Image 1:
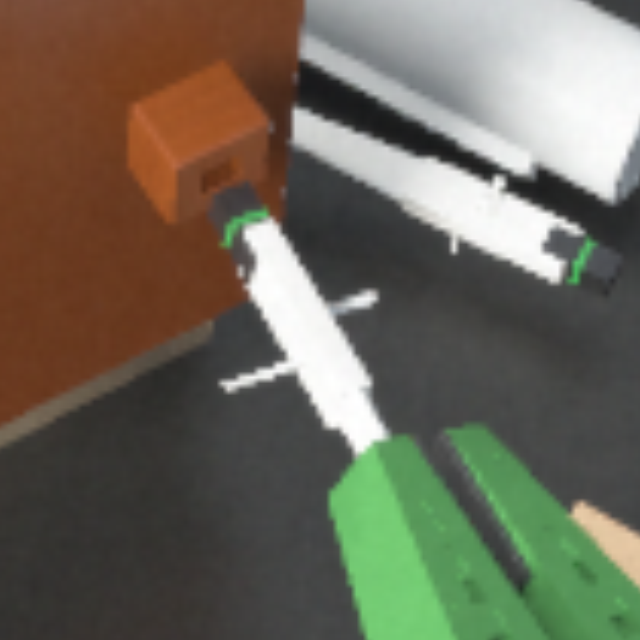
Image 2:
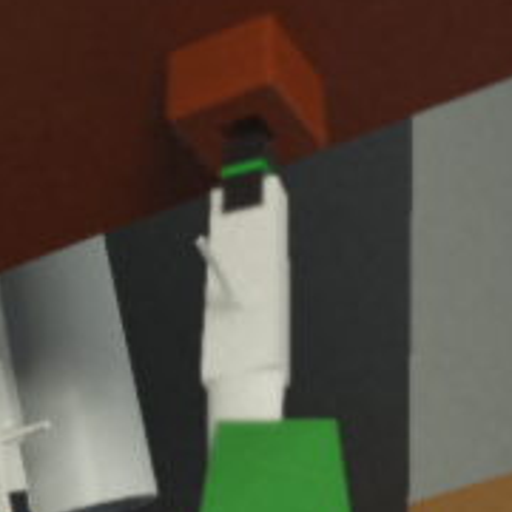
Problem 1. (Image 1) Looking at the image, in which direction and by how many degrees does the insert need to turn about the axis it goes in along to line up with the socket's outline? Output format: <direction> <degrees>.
counterclockwise 9
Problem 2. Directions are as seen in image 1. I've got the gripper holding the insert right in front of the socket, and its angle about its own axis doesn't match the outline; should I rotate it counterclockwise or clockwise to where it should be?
Rotate it 9° counterclockwise.
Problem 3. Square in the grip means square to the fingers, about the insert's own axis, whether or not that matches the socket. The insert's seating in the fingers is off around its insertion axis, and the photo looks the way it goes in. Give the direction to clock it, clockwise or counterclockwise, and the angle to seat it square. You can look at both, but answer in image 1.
clockwise, 19°
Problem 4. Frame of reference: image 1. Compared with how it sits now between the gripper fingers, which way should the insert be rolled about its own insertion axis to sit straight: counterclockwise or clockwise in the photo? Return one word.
clockwise
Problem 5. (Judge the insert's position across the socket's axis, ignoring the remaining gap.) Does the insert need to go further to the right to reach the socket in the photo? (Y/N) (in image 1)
Y
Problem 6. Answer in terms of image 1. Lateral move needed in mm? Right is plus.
0.7 mm
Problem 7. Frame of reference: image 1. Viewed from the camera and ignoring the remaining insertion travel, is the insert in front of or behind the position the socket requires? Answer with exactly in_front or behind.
in_front
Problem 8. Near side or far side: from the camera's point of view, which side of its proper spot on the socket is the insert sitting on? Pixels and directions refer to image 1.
Near side
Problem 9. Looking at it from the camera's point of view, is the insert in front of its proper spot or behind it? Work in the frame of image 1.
front
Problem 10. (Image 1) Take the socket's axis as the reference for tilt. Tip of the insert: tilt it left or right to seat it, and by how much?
Left by 4°
